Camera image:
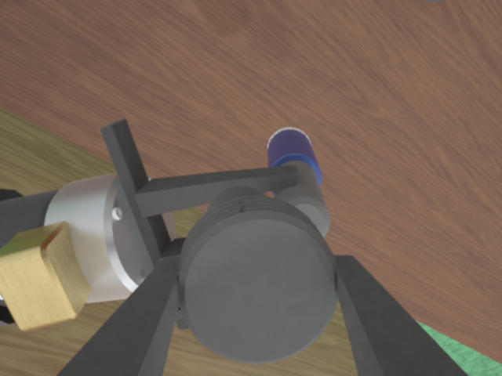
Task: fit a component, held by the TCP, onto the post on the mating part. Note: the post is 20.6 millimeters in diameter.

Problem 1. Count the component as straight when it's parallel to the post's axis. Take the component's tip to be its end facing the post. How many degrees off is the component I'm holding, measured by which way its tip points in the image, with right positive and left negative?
-10°
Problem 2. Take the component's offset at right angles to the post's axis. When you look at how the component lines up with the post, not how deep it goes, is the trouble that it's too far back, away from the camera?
No
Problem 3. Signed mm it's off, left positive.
22.1 mm
